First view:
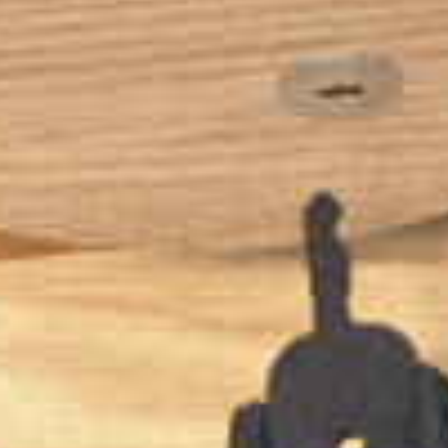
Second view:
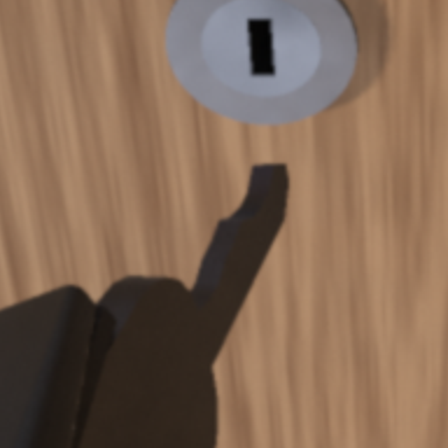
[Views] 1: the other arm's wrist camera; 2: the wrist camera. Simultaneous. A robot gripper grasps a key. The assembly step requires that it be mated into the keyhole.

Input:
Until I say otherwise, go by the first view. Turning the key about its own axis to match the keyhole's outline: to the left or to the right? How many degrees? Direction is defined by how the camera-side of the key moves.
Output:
Right, 7°
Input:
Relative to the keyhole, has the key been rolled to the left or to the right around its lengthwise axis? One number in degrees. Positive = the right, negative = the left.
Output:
-7
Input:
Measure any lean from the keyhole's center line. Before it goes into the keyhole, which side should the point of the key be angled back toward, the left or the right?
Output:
It should be angled back toward the right.
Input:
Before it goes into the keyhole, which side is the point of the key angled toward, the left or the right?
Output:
It's angled toward the left.
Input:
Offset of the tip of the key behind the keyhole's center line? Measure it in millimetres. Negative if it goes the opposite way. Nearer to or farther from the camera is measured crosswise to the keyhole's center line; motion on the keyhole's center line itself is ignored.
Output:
4
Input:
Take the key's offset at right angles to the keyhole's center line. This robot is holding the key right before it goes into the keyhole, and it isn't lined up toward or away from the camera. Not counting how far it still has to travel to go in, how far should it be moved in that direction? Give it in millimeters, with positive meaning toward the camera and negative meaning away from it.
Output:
+4 mm
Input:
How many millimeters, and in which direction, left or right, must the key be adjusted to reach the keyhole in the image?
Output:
4 mm, right
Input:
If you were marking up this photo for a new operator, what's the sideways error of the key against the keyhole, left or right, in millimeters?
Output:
Left, 4 mm
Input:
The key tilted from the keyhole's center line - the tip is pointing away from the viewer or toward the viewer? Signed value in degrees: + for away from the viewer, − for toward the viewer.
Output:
11
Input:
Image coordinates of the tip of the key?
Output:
(322,196)
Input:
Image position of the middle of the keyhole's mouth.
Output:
(339,91)
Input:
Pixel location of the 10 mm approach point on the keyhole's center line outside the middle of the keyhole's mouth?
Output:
(345,147)
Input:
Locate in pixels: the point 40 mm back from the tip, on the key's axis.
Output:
(349,427)
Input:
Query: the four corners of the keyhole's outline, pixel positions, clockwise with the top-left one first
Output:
(316,89), (362,85), (362,92), (317,97)
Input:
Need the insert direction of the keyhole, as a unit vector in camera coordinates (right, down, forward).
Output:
[-0.10, -0.82, 0.56]
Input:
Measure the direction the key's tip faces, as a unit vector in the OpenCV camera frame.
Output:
[-0.12, -0.70, 0.70]
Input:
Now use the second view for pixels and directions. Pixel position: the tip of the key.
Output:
(277,172)
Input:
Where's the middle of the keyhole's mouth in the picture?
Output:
(261,47)
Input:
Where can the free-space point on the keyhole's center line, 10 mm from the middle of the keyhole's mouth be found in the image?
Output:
(248,99)
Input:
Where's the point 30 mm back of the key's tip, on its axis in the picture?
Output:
(163,389)
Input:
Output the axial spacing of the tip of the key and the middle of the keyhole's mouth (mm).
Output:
16 mm
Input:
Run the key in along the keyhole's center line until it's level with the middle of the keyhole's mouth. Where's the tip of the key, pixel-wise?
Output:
(295,79)
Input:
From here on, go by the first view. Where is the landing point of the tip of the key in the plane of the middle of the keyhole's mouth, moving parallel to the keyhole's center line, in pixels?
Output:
(314,103)
